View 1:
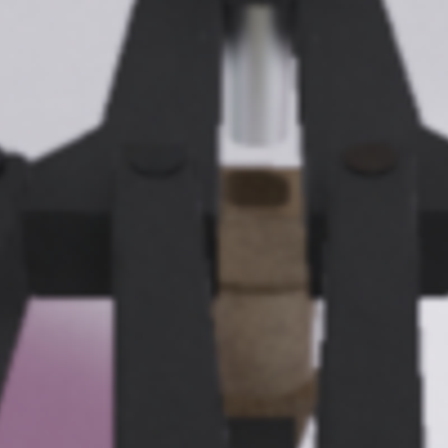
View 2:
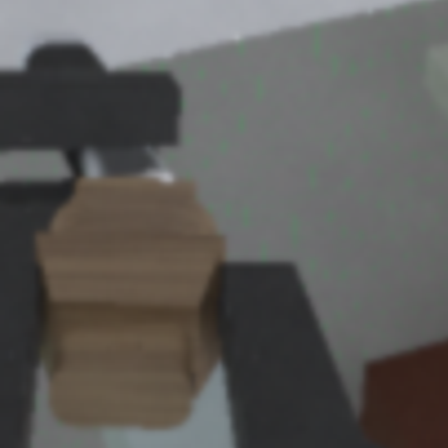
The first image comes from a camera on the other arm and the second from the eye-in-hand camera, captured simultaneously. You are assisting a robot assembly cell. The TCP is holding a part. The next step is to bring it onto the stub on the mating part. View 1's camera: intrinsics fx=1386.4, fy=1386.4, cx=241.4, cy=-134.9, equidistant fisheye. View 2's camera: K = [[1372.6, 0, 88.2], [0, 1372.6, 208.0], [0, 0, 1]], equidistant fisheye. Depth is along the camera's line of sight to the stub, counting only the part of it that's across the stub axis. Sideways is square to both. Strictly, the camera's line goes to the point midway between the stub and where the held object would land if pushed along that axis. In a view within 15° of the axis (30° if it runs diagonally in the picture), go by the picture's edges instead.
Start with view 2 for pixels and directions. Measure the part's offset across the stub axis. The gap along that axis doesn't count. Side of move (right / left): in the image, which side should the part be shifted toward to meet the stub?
Right
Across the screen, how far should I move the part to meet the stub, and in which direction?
2.0 mm to the right
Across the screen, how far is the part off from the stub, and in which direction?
2.0 mm to the left
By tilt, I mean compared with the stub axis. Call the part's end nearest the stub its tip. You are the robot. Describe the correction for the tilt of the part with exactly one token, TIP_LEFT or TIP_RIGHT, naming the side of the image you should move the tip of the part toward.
TIP_LEFT
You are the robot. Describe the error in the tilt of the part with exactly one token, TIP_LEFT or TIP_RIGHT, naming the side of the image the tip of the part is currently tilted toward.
TIP_RIGHT
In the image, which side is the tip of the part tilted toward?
Right
